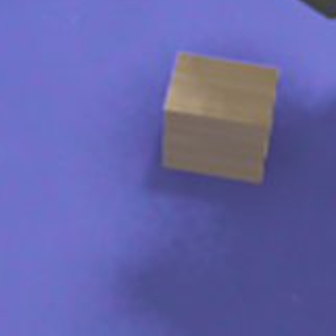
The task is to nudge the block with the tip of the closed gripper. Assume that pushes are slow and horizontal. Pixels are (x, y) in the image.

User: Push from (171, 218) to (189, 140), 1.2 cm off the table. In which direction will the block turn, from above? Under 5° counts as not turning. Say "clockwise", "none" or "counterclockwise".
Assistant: clockwise
